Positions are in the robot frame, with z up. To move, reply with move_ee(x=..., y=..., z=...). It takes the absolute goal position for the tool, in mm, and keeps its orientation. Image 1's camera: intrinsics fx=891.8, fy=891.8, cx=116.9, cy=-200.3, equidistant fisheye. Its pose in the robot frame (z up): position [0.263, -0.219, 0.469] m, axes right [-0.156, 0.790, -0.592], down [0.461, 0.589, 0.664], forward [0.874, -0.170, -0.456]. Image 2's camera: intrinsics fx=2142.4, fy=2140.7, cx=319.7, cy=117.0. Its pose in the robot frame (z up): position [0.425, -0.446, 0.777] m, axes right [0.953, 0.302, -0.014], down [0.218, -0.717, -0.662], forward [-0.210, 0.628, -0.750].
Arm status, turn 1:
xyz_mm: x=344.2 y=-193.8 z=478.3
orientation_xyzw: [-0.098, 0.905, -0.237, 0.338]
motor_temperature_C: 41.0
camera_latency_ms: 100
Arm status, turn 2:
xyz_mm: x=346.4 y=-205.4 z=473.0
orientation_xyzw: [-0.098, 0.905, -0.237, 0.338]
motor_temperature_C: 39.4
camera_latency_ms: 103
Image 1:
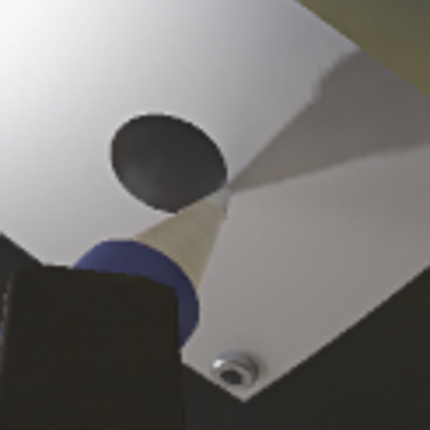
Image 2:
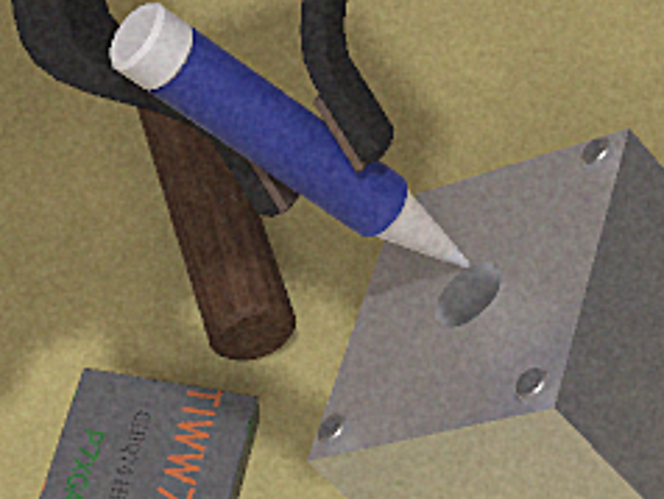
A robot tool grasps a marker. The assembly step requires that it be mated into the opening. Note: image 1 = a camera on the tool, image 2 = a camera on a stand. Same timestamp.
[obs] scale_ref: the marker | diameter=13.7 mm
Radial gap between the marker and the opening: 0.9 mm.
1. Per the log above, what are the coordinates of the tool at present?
x=346.4 y=-205.4 z=473.0
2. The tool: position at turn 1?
x=344.2 y=-193.8 z=478.3
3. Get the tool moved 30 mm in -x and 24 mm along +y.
move_ee(x=316.4, y=-181.4, z=473.0)
